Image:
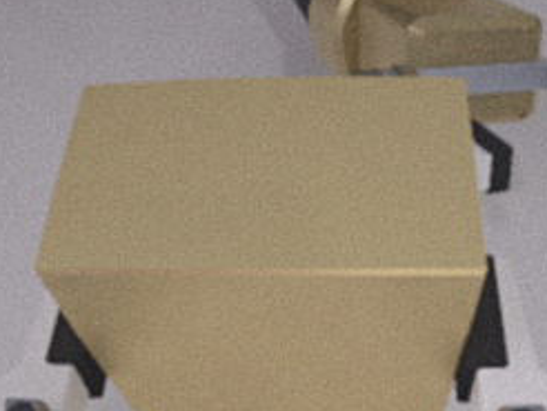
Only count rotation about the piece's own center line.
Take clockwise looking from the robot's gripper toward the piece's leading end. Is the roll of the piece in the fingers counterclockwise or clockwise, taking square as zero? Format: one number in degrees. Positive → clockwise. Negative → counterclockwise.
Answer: 0.0
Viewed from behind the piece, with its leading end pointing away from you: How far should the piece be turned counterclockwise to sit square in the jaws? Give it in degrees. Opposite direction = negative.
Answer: 0.0
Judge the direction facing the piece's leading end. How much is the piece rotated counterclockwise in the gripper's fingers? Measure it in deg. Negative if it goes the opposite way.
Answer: 0.0
